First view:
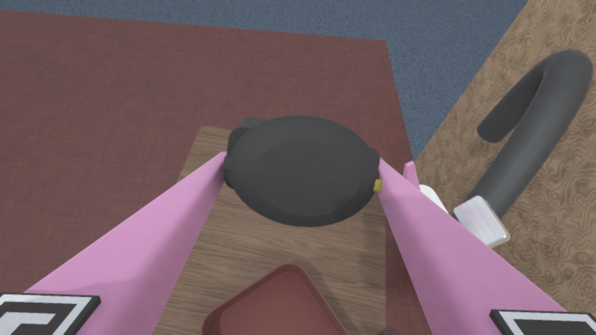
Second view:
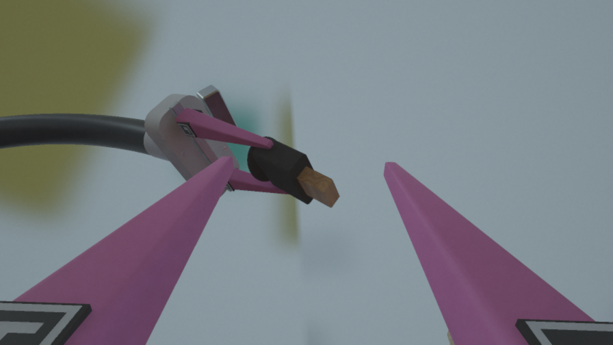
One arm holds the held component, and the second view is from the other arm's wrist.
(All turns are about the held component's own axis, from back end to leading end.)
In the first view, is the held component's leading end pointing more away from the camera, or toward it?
away

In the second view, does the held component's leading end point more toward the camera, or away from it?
toward

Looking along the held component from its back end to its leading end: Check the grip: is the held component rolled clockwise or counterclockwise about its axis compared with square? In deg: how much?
clockwise, 7.7 degrees

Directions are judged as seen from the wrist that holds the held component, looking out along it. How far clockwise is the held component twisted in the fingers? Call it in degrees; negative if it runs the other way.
7.7
